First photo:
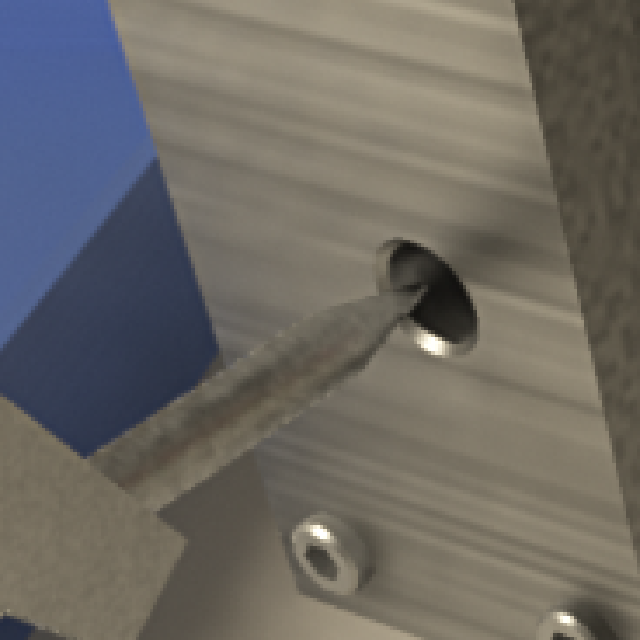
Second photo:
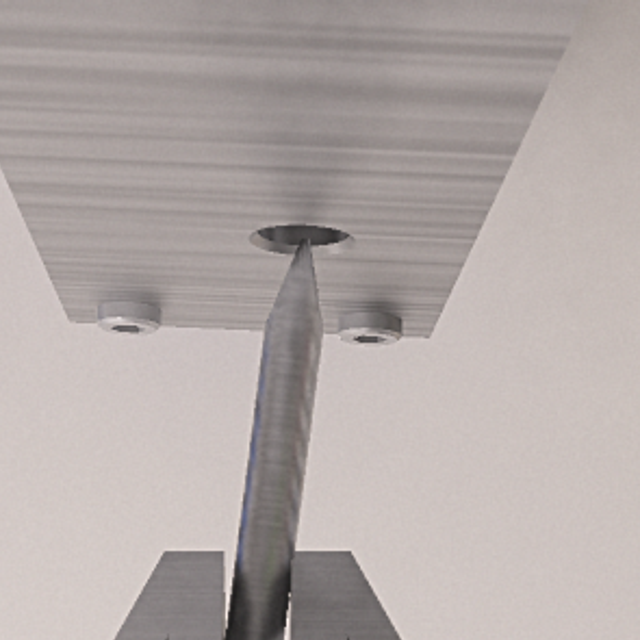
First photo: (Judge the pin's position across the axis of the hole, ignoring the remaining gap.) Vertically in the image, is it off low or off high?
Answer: High

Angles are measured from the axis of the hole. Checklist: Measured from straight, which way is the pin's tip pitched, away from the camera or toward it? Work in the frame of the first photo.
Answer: The tip is pitched 6° toward the camera.

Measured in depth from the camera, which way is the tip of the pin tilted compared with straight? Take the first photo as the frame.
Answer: Toward the camera

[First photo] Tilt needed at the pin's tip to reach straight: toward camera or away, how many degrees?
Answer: Away, 6°

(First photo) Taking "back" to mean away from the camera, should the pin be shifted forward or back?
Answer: back

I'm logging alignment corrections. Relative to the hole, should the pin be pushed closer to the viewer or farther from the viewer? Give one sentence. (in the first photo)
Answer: It should be pushed farther from the viewer.
